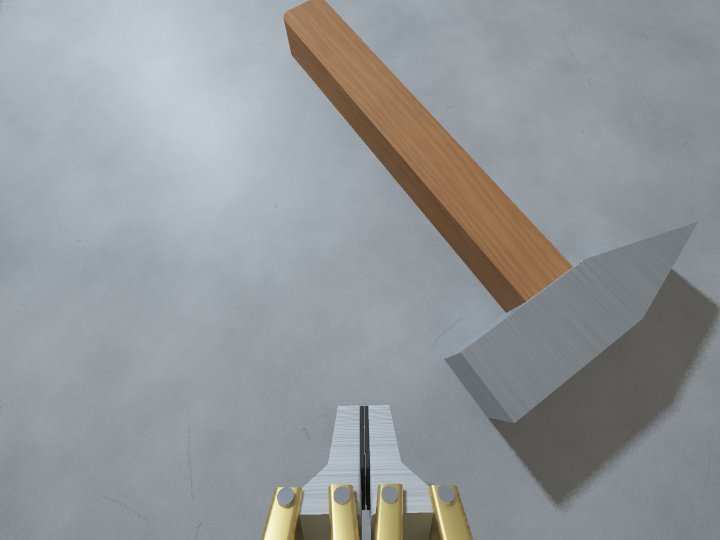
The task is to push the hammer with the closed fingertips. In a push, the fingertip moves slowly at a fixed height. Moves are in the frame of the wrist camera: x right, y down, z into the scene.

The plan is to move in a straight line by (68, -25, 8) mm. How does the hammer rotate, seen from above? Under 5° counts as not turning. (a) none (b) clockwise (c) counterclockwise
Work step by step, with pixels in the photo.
The push goes from (364, 427) to (542, 353).
In the photo, it goes mostly right.
The center of mass is at (540, 299). Projected to the push's height, it's at (546, 296).
The push's line passes below the center of mass.
Pushing right, below the center of mass, turns it counterclockwise.
Answer: c
